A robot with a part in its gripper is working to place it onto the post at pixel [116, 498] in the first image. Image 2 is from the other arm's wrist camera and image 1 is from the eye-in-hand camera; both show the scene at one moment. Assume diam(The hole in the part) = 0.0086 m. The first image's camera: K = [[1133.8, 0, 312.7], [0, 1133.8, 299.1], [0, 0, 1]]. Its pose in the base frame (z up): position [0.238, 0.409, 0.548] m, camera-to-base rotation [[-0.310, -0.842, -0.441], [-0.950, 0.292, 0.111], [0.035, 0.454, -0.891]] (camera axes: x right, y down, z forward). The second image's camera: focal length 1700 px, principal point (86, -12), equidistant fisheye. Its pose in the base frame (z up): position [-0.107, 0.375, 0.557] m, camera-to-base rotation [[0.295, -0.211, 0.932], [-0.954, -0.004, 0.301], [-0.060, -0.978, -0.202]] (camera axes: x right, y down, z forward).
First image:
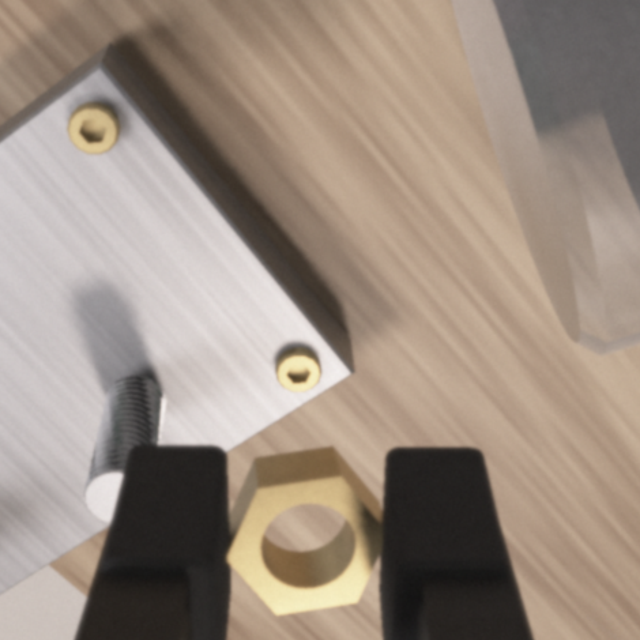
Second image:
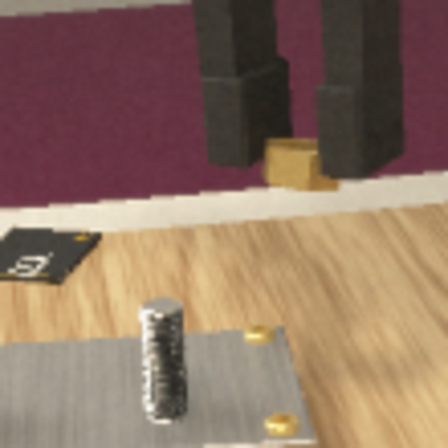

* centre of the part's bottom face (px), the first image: (302, 511)

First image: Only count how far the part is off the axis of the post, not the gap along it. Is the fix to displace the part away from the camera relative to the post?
Yes

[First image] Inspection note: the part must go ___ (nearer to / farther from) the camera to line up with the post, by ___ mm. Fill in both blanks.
Farther from, 16.6 mm

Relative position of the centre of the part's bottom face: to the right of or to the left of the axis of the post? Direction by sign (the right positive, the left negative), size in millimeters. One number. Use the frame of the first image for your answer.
19.5
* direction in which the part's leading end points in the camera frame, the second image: [-0.09, 0.99, 0.10]
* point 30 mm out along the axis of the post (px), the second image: (153, 146)

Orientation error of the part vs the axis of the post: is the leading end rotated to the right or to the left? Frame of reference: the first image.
left
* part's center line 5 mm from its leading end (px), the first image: (306, 536)
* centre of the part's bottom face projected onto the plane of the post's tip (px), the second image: (303, 297)

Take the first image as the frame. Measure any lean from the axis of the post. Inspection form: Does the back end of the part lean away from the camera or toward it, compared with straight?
The back end leans 10° toward the camera.

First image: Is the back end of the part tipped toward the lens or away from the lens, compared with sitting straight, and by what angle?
Toward the lens, 10°
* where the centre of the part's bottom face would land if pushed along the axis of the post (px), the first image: (297, 391)
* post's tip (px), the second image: (161, 305)
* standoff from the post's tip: 21.7 mm
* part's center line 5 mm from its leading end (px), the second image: (303, 156)
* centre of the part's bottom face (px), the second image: (300, 183)
